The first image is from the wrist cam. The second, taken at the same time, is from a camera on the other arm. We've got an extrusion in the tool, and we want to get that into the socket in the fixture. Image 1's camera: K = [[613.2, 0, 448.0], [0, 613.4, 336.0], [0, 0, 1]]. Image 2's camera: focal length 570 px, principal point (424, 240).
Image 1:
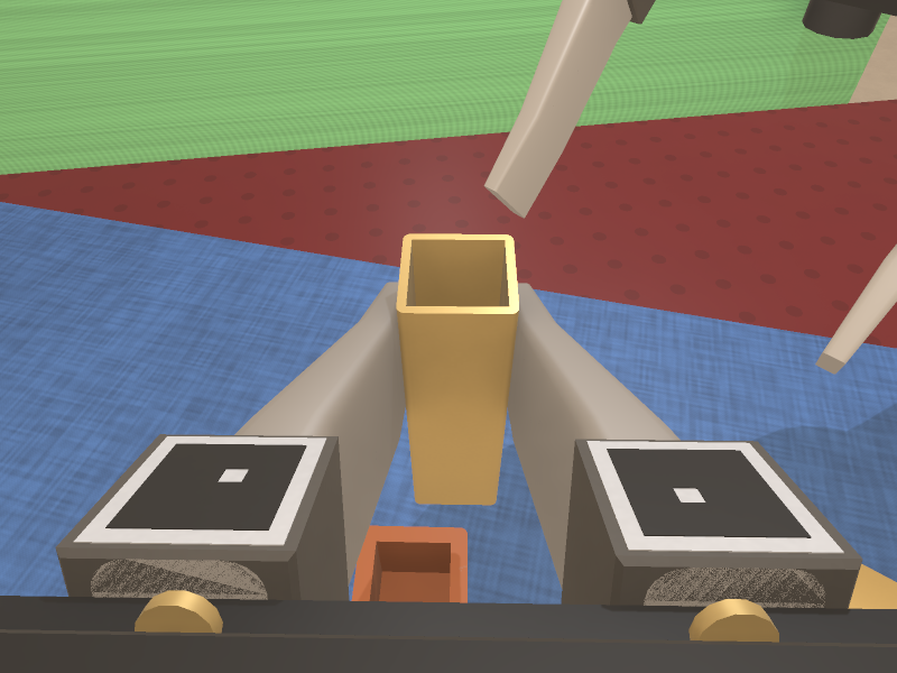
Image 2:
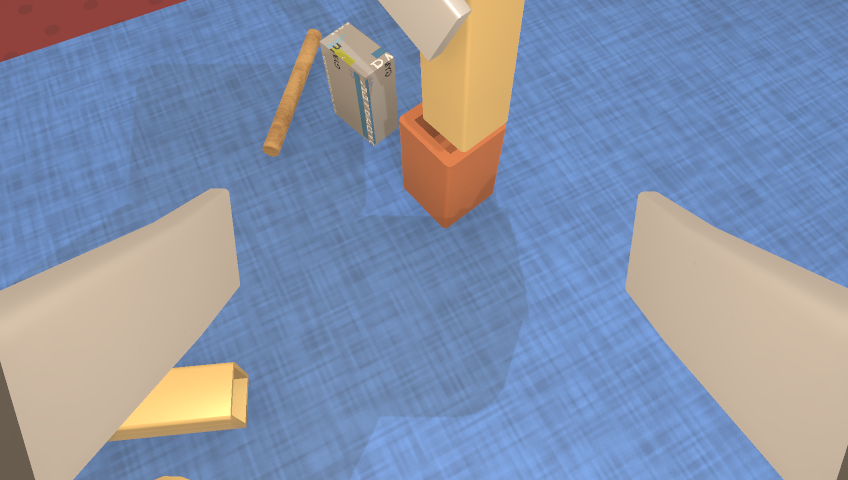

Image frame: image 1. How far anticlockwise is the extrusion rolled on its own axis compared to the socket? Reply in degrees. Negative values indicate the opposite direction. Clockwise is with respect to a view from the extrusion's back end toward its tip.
1
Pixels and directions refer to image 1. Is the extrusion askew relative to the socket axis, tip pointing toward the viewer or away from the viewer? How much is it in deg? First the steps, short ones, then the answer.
If it were straight, the extrusion would be seen about 32° from end-on
It's seen about 29° from end-on
Its back end leans 32 - 29 = 3° toward the viewer, so its tip points away from the viewer
Answer: 3° away
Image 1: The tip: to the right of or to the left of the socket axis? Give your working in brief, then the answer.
Tip at (455, 467), socket at (411, 579)
Gap along the axis ≈ 27.7 mm
Pushed straight in, it lands at (455, 520)
Its miss has a component of 47.1 px to the right
Scale that way ≈ 3.62 px/mm
Offset = 47.1 / 3.62 = 13.0 mm
Answer: Right
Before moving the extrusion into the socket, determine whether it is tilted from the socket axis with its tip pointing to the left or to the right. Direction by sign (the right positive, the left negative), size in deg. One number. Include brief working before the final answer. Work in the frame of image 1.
Tip at (455, 467)
50 mm back along its center line: (457, 337)
If it were straight, that would be at (457, 329)
The difference has a component of 0.6 px to the left
At about 5.15 px/mm, that's 0.6 / 5.15 = 0.1 mm
Its back end leans asin(0.1 / 50) = 0° that way
Answer: 0
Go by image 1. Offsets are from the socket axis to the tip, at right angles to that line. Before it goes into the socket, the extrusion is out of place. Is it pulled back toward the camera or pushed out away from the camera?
Pushed out
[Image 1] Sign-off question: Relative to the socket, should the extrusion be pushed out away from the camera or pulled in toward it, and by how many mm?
In toward the camera, 16.2 mm
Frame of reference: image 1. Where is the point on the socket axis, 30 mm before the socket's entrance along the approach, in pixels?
(404, 526)
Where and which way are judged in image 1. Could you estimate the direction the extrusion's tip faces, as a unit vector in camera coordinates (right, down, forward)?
[0.00, 0.66, 0.75]
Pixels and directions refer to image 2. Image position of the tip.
(465, 118)
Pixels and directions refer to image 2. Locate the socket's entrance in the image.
(452, 122)
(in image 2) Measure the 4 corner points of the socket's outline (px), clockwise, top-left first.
(414, 119), (454, 92), (491, 124), (450, 154)
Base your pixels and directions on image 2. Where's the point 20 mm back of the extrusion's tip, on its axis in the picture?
(467, 72)
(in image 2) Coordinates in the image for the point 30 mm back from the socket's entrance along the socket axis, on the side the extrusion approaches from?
(456, 65)
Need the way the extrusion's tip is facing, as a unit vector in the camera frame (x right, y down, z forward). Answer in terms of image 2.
[0.03, 0.48, 0.87]
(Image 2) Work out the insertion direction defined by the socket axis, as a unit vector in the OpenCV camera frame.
[0.00, 0.46, 0.89]
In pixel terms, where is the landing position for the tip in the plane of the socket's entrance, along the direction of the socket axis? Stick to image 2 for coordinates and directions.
(460, 167)
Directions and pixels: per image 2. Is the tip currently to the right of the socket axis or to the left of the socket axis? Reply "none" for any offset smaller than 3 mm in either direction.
Right
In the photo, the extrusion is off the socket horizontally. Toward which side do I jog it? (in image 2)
The left side
